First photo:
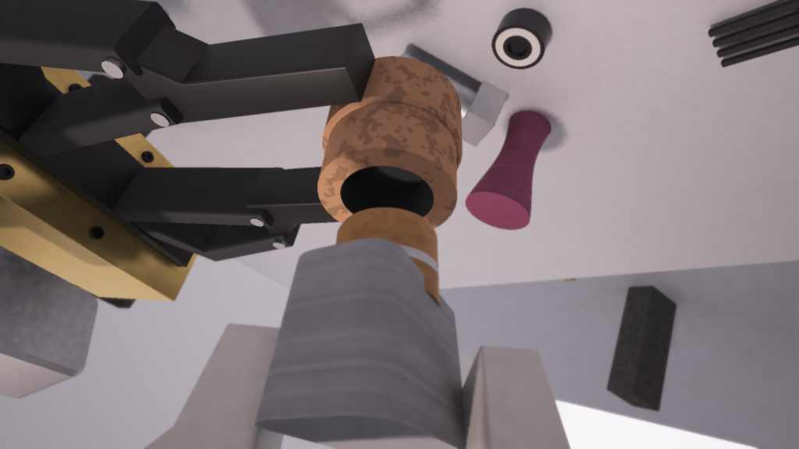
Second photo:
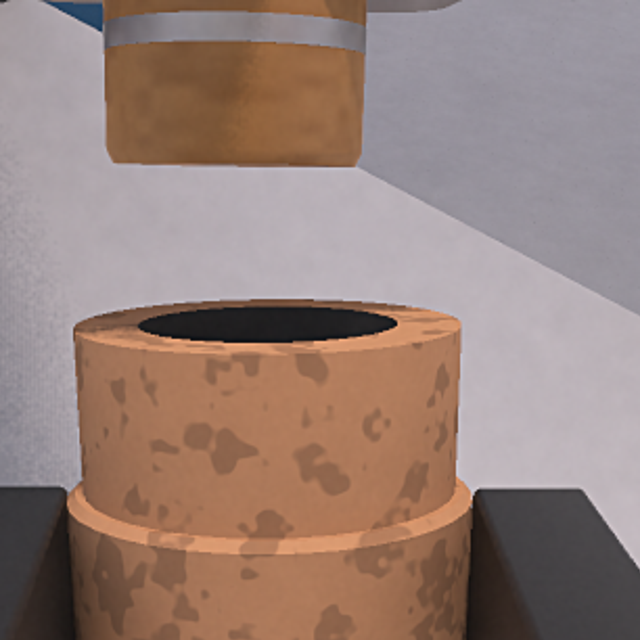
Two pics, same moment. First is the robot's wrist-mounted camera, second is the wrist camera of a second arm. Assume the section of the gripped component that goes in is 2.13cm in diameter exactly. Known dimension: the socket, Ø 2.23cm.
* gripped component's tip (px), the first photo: [387, 235]
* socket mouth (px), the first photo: [386, 198]
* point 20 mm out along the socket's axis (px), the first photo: [378, 272]
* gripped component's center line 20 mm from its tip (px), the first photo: [382, 325]
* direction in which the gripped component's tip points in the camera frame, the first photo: [0.03, -0.82, 0.57]
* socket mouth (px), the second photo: [267, 323]
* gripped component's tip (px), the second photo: [234, 165]
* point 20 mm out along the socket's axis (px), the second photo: [264, 71]
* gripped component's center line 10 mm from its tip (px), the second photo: [235, 35]
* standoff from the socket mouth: 12.8 mm
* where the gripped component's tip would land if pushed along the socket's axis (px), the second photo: [237, 320]
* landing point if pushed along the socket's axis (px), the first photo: [392, 190]

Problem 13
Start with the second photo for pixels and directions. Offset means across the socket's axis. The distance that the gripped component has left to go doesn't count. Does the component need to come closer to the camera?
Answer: Yes.

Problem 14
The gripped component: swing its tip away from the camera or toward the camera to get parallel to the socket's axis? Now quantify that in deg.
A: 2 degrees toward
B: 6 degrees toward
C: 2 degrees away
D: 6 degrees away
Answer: C

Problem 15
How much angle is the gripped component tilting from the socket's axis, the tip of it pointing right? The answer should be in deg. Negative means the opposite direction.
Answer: -1

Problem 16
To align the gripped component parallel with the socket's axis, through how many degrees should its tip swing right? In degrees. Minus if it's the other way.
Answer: +1

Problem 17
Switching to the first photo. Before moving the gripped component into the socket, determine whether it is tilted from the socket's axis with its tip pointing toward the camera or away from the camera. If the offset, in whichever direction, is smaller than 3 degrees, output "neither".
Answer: neither
